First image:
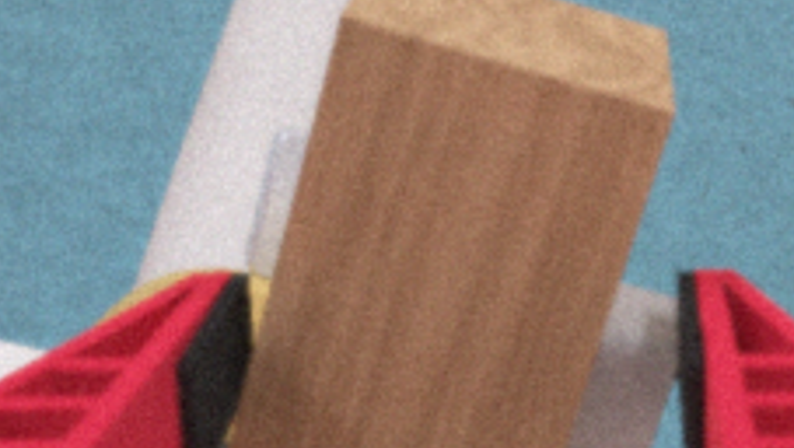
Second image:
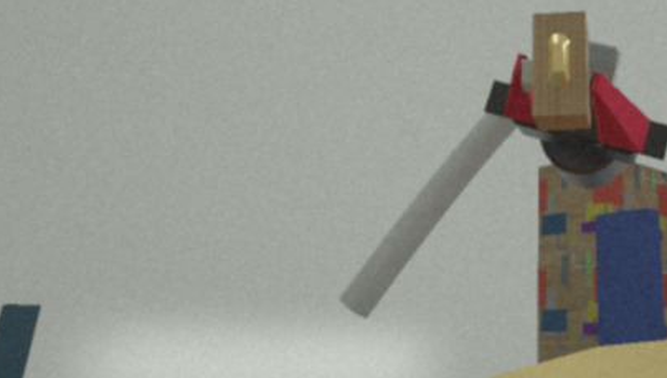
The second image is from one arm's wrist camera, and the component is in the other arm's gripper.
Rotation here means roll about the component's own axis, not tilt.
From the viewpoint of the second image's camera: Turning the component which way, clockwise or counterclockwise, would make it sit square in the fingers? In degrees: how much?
clockwise, 17°

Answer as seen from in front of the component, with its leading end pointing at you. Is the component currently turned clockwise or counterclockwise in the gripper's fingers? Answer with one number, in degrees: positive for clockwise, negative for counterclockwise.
-17
